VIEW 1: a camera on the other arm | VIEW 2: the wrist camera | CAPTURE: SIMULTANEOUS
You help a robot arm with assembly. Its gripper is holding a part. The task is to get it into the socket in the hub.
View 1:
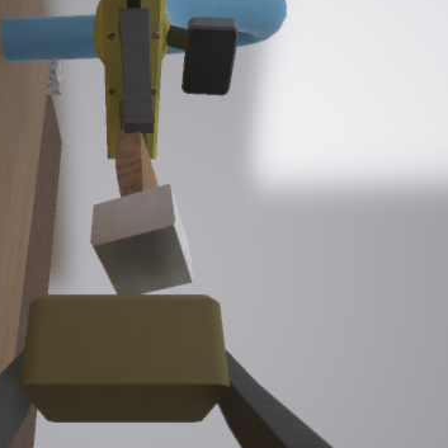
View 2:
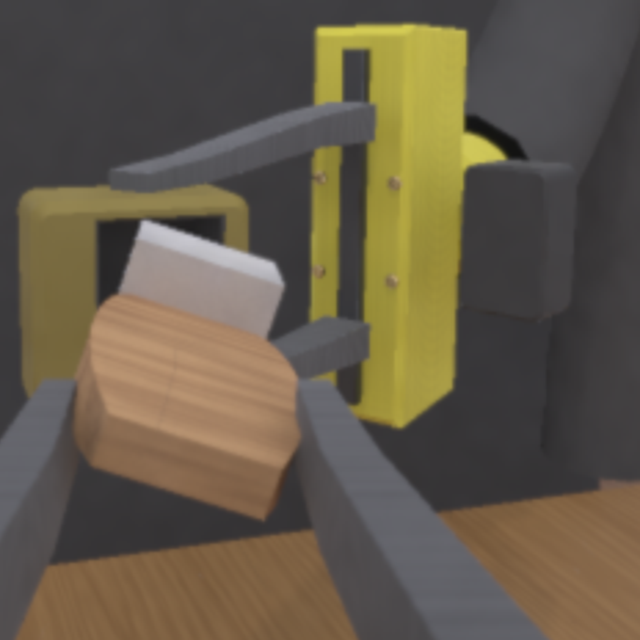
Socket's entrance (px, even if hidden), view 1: (146, 322)
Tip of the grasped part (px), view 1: (144, 265)
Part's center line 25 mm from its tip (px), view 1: (142, 219)
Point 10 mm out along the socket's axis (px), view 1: (145, 293)
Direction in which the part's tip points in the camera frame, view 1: [0.00, 0.70, -0.71]
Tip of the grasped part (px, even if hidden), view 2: (186, 303)
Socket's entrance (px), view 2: (161, 282)
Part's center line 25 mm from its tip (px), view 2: (186, 338)
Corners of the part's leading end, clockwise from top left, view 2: (145, 223), (269, 263), (227, 382), (105, 343)
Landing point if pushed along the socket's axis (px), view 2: (161, 282)
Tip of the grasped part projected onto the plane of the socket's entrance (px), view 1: (146, 322)
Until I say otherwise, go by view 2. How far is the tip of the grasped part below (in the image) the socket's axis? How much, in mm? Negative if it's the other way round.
0.0
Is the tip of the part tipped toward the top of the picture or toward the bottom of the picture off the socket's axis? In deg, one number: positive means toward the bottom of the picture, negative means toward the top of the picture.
-0.2
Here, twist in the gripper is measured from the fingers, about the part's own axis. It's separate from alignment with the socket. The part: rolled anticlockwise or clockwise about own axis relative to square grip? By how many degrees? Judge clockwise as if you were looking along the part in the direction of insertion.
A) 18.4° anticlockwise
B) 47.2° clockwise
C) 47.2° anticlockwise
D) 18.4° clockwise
D
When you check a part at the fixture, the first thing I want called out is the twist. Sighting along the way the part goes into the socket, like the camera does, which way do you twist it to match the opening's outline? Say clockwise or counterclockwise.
counterclockwise
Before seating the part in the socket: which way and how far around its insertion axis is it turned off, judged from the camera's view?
clockwise 18.4°
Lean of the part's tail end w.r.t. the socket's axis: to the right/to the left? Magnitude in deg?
16.3° left
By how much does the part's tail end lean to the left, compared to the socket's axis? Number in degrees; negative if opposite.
+16.3
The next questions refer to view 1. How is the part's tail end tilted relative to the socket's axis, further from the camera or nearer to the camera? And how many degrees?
16.2° further
